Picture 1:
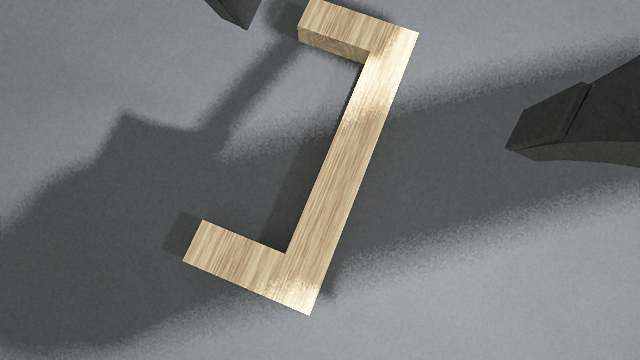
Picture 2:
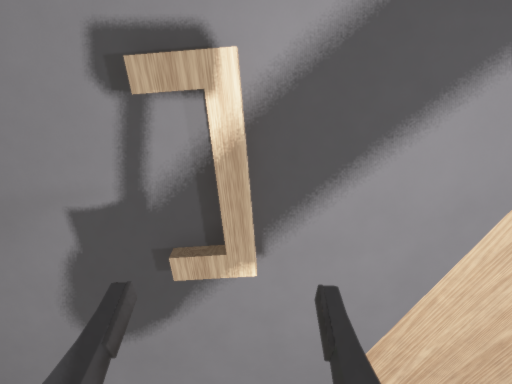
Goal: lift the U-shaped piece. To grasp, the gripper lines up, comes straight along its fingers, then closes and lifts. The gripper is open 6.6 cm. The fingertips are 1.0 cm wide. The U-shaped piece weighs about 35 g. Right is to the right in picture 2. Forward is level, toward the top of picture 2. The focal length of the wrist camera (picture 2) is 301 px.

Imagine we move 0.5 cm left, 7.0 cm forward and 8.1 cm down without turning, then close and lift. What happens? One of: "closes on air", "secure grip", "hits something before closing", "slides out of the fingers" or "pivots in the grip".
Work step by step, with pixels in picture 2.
Open fingertips: (162, 76) and (289, 78)
Their height above the table: 2.1 cm
Way in: clear.
Between the pads: nothing. They close 0.7 cm short of it.
Answer: closes on air

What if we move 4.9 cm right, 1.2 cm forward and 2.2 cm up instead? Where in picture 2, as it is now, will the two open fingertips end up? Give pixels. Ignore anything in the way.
(272, 309) and (505, 312)

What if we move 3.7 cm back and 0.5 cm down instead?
(152, 349) and (307, 351)
